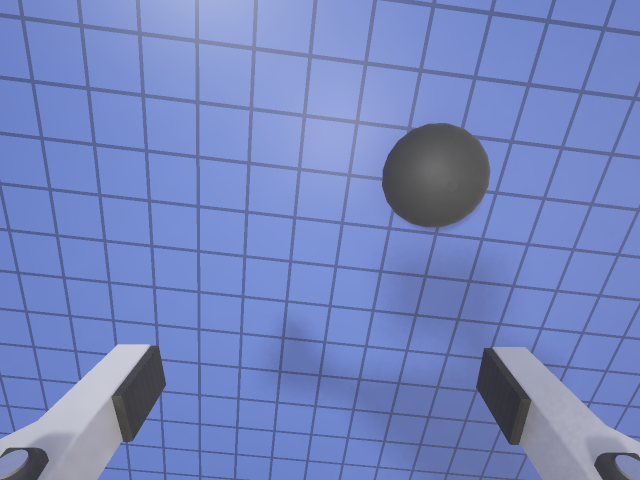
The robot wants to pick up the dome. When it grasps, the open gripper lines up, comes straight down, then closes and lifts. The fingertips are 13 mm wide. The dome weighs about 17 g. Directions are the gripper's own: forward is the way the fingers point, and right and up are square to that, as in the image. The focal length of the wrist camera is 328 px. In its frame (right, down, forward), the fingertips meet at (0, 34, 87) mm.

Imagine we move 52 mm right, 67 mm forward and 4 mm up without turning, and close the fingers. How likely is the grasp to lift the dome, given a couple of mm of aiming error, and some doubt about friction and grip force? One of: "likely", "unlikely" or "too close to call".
unlikely

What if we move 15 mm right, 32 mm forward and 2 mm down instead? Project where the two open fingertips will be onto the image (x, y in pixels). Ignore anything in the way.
(246, 308) and (480, 309)

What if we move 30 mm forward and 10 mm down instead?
(205, 328) and (436, 330)

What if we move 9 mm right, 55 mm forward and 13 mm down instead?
(246, 302) and (437, 303)
